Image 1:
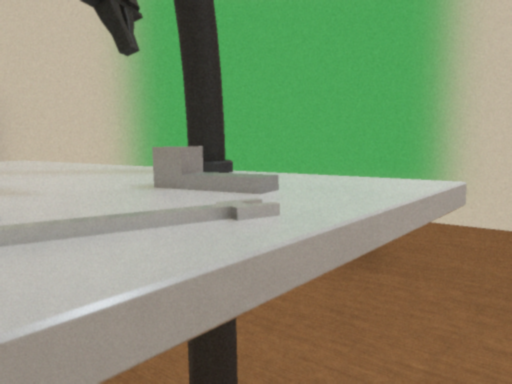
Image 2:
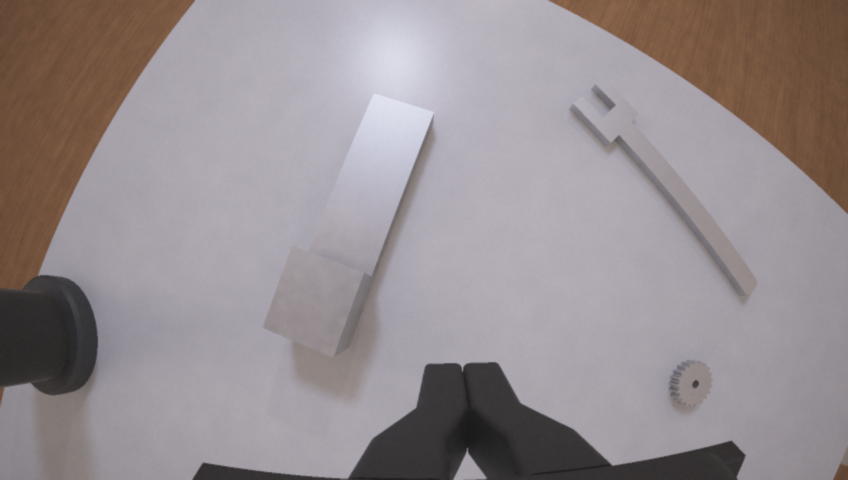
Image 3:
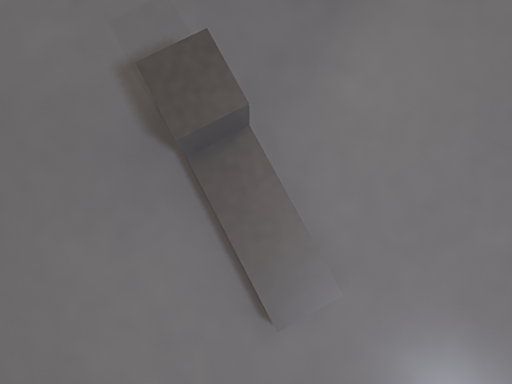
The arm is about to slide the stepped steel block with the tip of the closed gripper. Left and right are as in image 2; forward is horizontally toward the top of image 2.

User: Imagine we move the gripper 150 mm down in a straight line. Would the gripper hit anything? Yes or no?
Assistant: Yes
